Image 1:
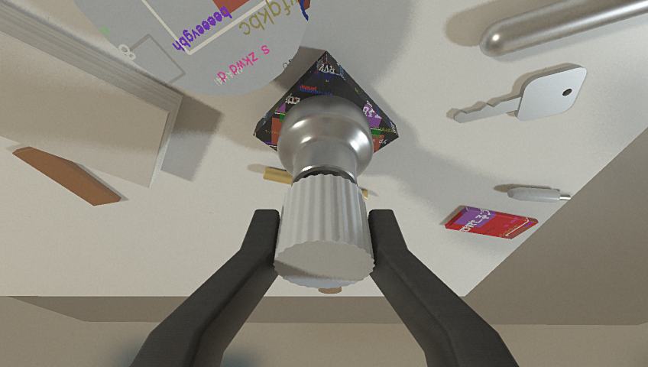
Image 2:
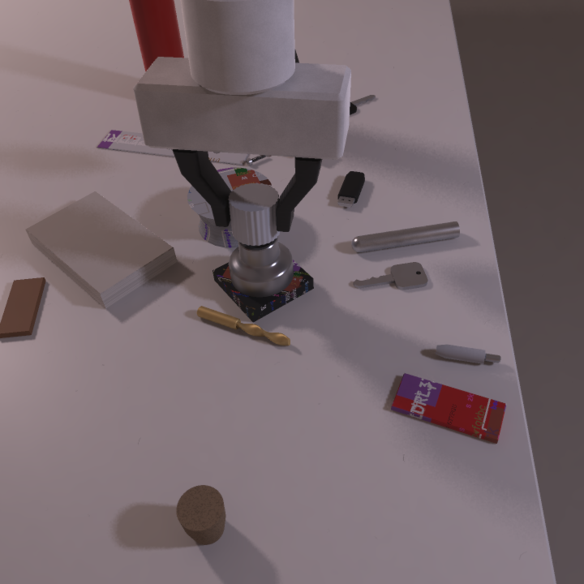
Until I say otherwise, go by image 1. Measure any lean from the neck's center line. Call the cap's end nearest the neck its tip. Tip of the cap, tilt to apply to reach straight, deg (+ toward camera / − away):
4°
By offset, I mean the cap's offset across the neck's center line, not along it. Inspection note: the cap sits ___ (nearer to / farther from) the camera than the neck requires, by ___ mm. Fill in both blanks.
Farther from, 1.3 mm
